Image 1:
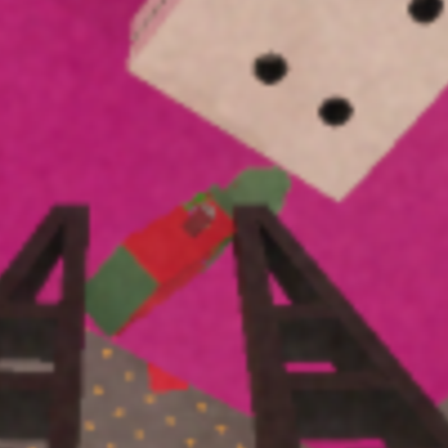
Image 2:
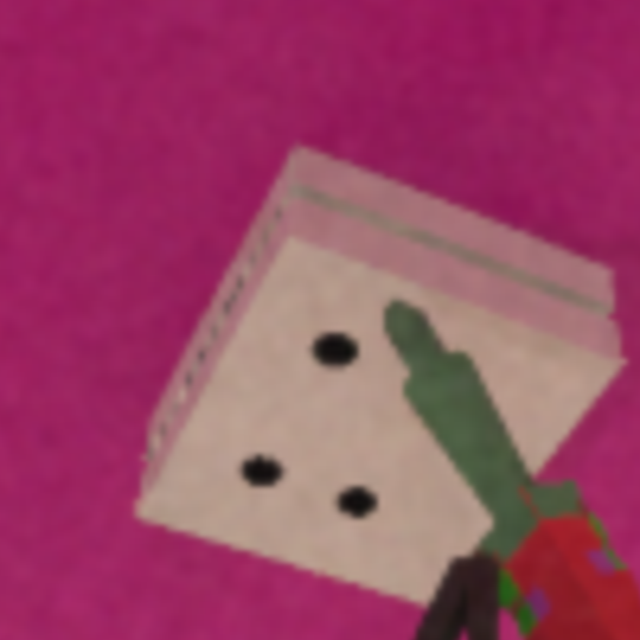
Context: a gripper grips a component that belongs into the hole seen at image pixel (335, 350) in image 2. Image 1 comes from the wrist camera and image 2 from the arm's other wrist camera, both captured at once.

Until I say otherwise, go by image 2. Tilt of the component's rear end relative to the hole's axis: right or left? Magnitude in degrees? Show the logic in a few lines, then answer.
Leading end at (393, 305)
30 mm back along its center line: (534, 537)
If it were straight, that would be at (393, 520)
The difference has a component of 146.8 px right
At about 10.92 px/mm, that's 146.8 / 10.92 = 13.4 mm
Its rear end leans asin(13.4 / 30) = 27° that way, so its leading end points left
Answer: Right, 27°

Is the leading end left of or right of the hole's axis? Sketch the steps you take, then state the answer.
Leading end at (393, 305), hole at (335, 350)
Gap along the axis ≈ 4.3 mm
Pushed straight in, it lands at (394, 278)
Its miss has a component of 57.0 px right
Scale that way ≈ 9.48 px/mm
Offset = 57.0 / 9.48 = 6.0 mm
Answer: Right

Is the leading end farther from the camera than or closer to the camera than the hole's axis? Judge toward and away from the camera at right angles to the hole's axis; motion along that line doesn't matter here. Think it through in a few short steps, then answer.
Image 2: leading end at (393, 305), hole at (335, 350)
Image 1: leading end at (281, 177), hole at (335, 111)
Let g be the gap along the axis, d the offset away from image 2's camera, and s the offset to the right in image 2
s ≈ 6.0 mm
In image 2 it looks -4.8 mm out along the axis: 0.66 g + 0.75 d - 0.02 s = -4.8
In image 1 it looks 7.8 mm out along the axis: 0.51 g - 0.78 d - 0.37 s = 7.8
Solving: g = 4.3 mm, d = -10.0 mm
Answer: Closer

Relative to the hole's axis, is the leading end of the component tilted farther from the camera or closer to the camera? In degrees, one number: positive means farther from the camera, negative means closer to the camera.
-13
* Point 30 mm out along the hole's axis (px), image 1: (359, 231)
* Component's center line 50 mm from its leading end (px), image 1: (128, 283)
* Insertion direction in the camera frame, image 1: [0.12, -0.45, 0.89]
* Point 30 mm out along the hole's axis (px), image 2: (327, 557)
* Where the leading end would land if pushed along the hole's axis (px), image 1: (280, 161)

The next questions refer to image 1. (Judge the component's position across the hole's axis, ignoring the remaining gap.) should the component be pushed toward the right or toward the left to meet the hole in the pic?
toward the right

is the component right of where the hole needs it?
no

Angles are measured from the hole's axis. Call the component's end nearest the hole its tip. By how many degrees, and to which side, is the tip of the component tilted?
20° to the right

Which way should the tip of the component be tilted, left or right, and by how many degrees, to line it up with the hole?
Left, 20 degrees
